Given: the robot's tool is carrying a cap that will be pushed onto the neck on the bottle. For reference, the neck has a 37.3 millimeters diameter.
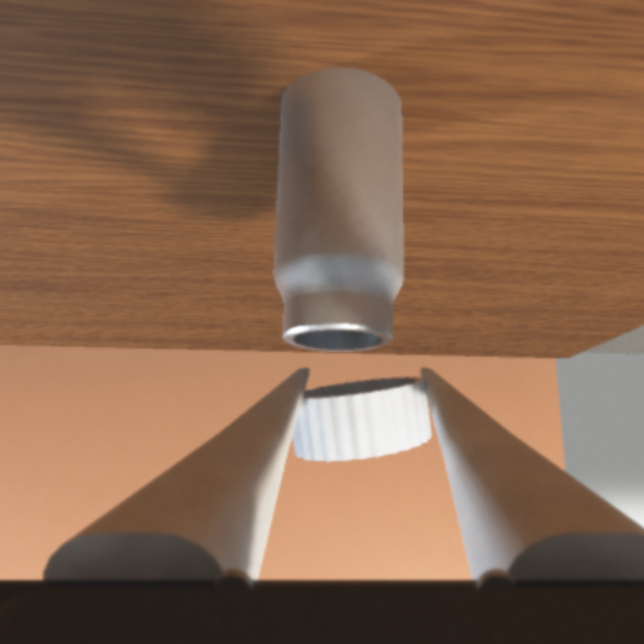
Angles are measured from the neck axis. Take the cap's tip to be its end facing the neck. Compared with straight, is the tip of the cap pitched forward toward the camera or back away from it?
The tip is pitched forward toward the camera.
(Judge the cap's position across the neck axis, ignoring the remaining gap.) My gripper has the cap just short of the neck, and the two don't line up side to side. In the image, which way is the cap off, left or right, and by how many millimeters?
Right, 6 mm
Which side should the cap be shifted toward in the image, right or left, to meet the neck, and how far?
Left, 6 mm
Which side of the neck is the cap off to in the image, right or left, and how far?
Right, 6 mm
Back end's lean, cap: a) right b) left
a
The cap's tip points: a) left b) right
a
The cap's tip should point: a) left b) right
b
